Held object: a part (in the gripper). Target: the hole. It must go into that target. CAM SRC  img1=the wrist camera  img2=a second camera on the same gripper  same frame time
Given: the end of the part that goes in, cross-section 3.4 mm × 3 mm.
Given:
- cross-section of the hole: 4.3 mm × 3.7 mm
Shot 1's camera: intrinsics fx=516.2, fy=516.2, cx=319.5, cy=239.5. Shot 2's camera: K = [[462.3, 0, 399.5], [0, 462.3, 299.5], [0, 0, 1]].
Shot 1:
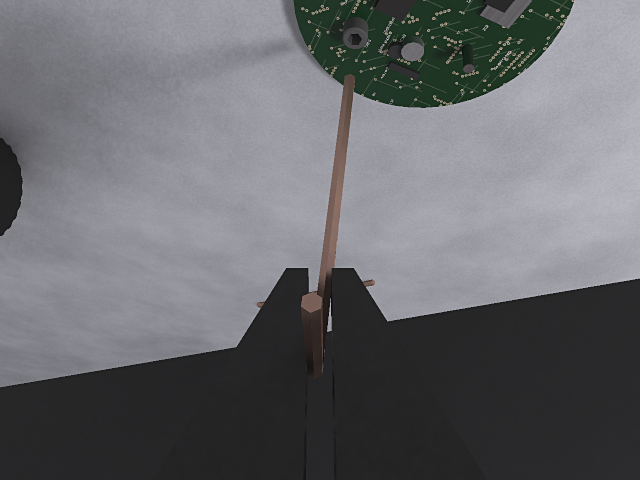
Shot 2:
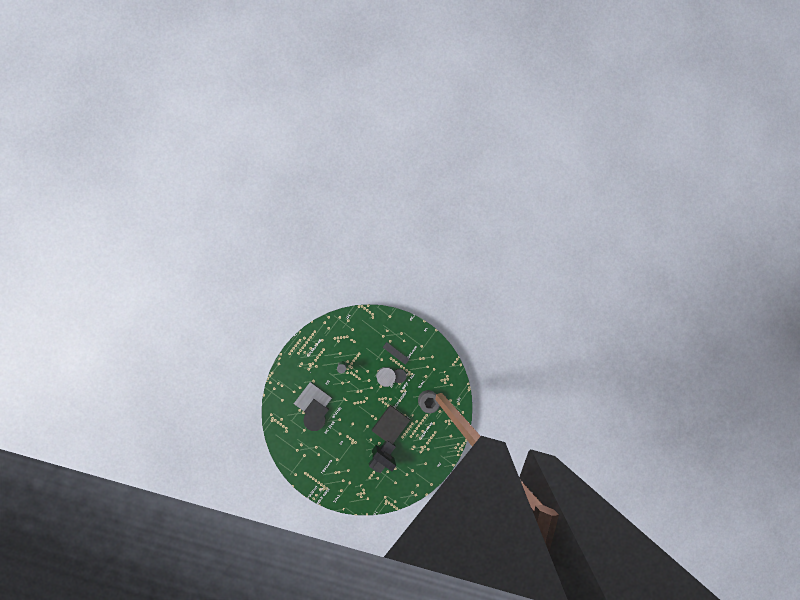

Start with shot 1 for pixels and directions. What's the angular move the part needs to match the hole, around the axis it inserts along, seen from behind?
23 degrees clockwise

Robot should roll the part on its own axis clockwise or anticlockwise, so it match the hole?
clockwise

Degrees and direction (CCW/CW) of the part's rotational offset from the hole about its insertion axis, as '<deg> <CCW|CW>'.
23 CCW

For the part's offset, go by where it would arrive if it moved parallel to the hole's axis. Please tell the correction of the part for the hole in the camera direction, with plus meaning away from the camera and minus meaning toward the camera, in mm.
-4.3 mm
